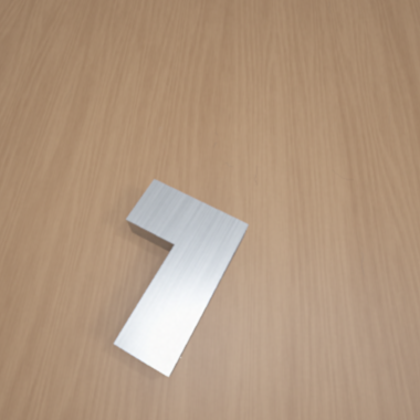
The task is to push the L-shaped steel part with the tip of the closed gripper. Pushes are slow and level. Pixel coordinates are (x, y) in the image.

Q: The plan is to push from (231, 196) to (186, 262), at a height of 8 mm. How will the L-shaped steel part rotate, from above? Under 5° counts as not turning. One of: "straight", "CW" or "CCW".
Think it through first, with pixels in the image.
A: In the image, it goes mostly down.
The center of mass is at (181, 265).
The push's line passes through the center of mass.
Pushing down, through the center of mass, slides it with almost no turn.
Answer: straight
